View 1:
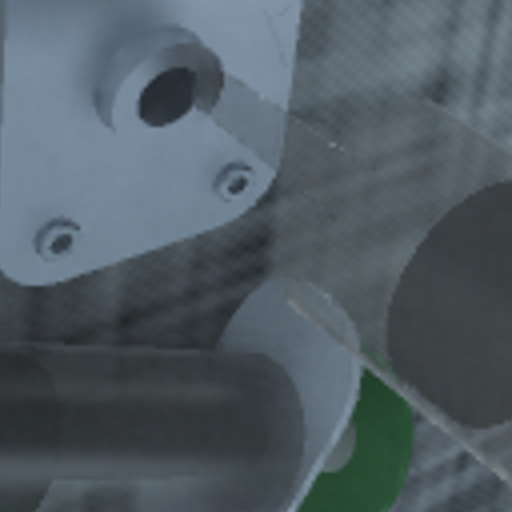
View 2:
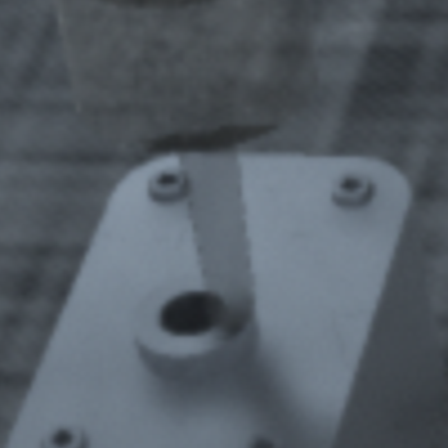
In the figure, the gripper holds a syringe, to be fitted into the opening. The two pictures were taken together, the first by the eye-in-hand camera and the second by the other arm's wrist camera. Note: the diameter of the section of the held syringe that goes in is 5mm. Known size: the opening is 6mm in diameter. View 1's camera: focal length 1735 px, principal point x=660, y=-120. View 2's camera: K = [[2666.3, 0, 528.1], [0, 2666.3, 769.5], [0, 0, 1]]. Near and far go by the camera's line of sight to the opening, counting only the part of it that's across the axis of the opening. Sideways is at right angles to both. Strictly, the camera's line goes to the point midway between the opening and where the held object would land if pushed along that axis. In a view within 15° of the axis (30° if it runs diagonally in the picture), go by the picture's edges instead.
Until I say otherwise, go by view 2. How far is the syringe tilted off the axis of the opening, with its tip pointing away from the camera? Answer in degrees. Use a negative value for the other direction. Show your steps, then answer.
Tip at x=233, y=313
30 mm back along its center line: x=183, y=6
If it were straight, that would be at x=156, y=23
The difference has a component of 10.8 px away from the camera
At about 7.36 px/mm, that's 10.8 / 7.36 = 1.5 mm
Its back end leans asin(1.5 / 30) = 3° that way, so its tip points towards the camera
Answer: -3
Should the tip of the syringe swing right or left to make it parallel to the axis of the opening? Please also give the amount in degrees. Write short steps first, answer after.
Tip at x=233, y=313
30 mm back along its center line: x=183, y=6
If it were straight, that would be at x=156, y=23
The difference has a component of 31.2 px right
At about 12.76 px/mm, that's 31.2 / 12.76 = 2.4 mm
Its back end leans asin(2.4 / 30) = 5° that way, so its tip points left
Answer: 5 deg right
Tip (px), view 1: x=210, y=89
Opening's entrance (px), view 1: x=169, y=96
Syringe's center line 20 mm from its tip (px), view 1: x=352, y=192
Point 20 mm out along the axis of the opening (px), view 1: x=296, y=223
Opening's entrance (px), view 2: x=191, y=313
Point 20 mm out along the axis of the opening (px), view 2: x=139, y=127
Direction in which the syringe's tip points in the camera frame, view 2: [0.05, 0.68, 0.73]
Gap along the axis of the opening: 0.3 mm
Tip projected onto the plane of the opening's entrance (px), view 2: x=234, y=316
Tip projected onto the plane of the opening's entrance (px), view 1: x=208, y=87
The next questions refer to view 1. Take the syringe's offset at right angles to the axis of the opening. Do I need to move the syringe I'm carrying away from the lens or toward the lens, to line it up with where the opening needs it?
I need to move it toward the lens.
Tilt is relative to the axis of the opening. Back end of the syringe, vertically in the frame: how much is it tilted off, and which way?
5°, up
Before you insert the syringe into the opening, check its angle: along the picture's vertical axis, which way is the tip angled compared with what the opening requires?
Down
